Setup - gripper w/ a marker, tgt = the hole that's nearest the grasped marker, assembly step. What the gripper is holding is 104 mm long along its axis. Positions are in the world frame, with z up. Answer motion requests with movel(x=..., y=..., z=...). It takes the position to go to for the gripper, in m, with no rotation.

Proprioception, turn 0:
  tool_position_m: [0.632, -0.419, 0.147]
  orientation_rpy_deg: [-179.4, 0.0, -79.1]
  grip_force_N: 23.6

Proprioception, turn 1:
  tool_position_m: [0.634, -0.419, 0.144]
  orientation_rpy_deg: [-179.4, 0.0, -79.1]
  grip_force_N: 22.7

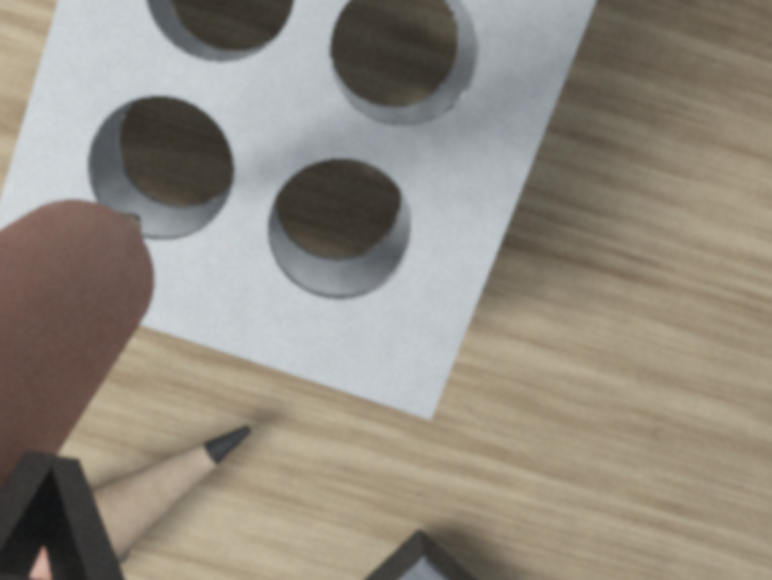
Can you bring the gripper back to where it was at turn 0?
movel(x=0.632, y=-0.419, z=0.147)
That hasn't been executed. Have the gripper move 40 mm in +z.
movel(x=0.634, y=-0.419, z=0.184)
